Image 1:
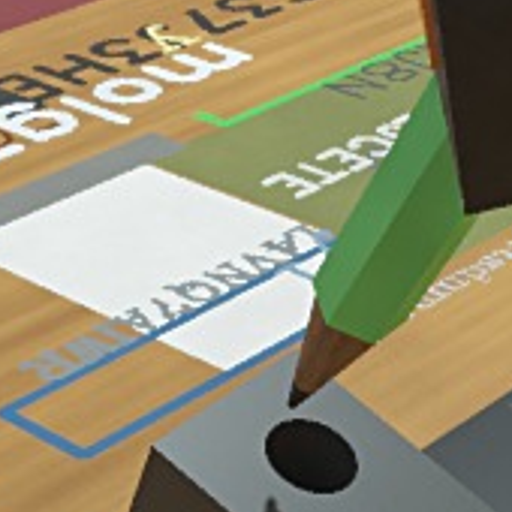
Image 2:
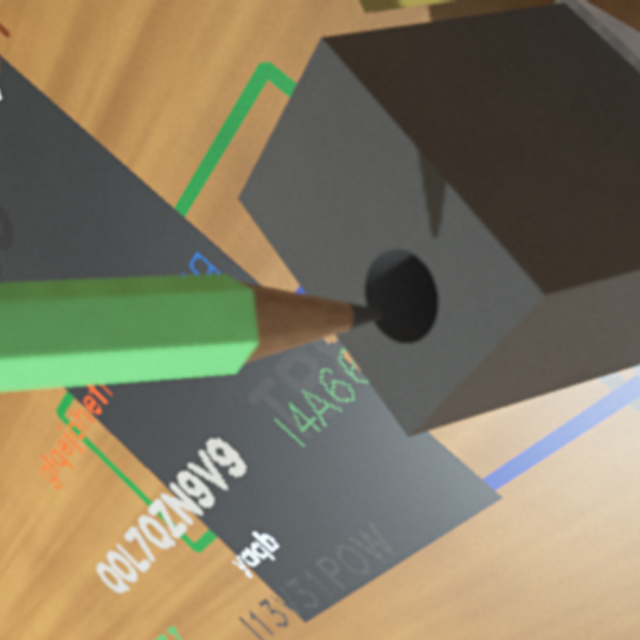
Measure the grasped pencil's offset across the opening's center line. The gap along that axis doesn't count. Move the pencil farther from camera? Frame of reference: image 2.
Yes
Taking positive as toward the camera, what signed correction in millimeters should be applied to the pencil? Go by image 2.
-5 mm
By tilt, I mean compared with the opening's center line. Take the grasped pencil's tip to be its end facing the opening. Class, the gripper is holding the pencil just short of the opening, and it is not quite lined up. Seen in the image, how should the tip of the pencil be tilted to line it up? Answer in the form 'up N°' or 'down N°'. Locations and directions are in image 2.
up 9°
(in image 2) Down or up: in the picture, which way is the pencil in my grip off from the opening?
down
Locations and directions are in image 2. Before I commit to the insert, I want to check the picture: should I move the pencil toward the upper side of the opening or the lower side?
Move it toward the upper side in the picture.
